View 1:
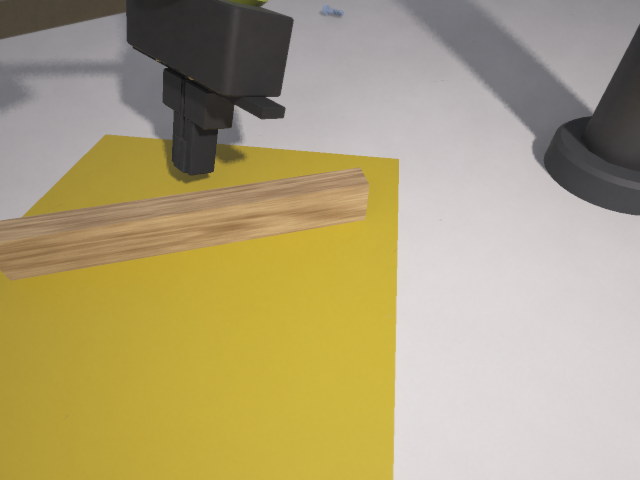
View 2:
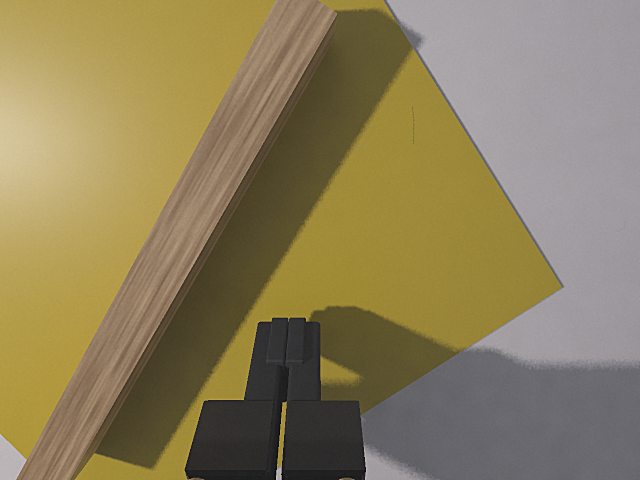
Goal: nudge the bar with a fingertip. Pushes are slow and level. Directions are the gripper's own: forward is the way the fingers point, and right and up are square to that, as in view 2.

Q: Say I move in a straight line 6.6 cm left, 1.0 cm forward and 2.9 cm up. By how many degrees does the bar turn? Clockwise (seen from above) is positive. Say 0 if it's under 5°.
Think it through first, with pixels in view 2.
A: The push goes from (289, 337) to (105, 257).
In view 2, it goes mostly left.
The center of mass is at (169, 268).
The push's line passes below the center of mass.
Pushing left, below the center of mass, turns it clockwise.
Answer: 20
